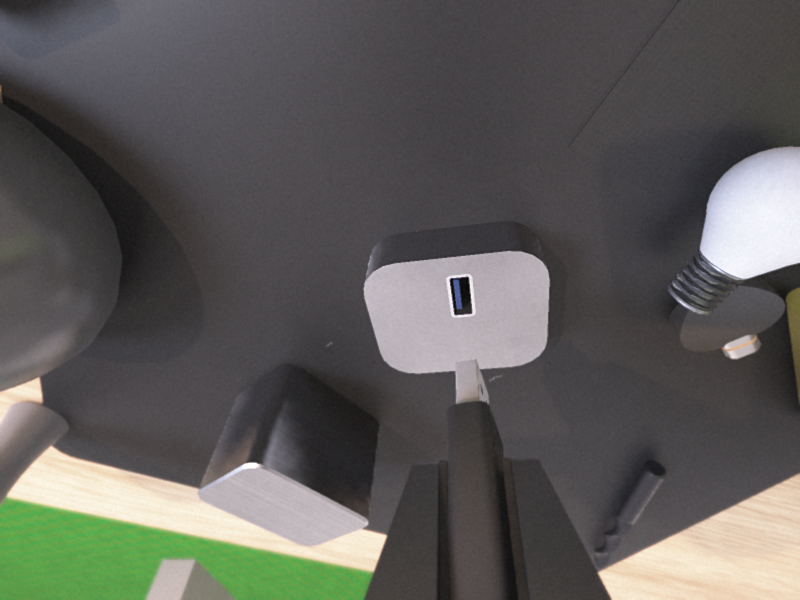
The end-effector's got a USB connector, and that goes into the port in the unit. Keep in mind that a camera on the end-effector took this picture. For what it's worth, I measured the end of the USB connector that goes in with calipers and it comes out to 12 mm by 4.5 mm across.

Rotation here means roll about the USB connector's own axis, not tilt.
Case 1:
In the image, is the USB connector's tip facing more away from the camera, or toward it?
away

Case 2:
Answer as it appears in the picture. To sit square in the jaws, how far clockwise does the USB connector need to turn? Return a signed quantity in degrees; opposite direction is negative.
8.7

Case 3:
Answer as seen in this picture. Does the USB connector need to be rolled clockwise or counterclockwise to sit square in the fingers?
clockwise

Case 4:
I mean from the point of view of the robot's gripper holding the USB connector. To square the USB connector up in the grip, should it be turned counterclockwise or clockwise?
clockwise
